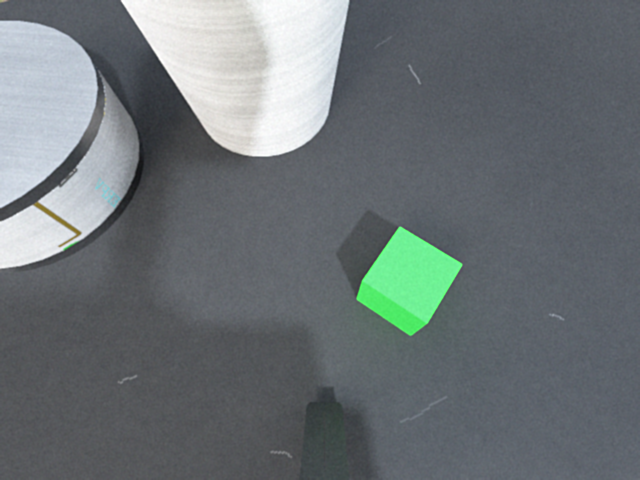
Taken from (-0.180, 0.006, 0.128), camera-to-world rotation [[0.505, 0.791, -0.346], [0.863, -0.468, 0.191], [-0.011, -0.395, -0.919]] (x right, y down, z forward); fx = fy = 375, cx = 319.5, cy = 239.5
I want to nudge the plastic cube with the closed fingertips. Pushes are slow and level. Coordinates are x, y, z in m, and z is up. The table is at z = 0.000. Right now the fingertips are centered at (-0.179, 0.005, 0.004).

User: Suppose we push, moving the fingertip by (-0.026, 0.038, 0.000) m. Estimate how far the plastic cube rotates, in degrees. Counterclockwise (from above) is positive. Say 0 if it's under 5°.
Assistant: -30

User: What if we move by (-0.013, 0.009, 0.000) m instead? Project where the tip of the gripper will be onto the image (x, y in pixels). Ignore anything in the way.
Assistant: (327, 352)
